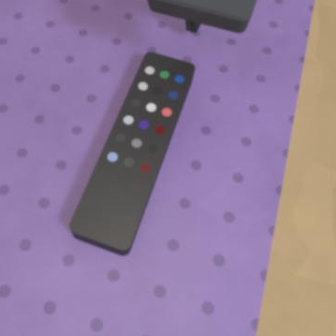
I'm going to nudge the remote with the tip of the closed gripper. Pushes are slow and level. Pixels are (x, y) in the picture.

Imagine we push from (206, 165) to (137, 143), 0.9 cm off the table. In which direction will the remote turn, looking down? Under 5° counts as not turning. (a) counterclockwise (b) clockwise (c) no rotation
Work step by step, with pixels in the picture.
In the picture, it goes mostly left.
The center of mass is at (138, 144).
The push's line passes through the center of mass.
Pushing left, through the center of mass, slides it with almost no turn.
Answer: c
